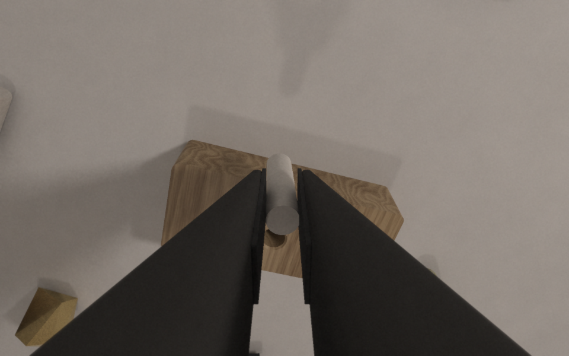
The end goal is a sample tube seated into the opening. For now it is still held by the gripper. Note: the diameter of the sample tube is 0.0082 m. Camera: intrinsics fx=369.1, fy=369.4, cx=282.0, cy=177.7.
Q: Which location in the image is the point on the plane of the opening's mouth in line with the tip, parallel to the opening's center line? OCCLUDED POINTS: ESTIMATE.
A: (279, 156)
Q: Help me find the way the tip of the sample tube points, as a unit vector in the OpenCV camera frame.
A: [-0.04, -0.42, 0.91]
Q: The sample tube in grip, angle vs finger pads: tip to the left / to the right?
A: left
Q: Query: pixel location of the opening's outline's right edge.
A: (285, 239)
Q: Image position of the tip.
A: (278, 163)
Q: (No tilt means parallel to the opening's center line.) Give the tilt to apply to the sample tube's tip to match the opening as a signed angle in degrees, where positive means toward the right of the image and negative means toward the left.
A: +2°
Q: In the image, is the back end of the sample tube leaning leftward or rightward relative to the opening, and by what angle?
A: Rightward, 2°
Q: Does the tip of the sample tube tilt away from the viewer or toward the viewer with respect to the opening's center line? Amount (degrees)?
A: away, 3°
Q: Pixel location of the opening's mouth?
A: (273, 239)
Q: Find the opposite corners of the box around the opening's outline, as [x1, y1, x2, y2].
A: [261, 229, 285, 248]
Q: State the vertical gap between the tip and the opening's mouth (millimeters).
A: 5.8 mm
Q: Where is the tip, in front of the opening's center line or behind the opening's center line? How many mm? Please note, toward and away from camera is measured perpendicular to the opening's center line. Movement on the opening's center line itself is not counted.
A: in front, 34.6 mm
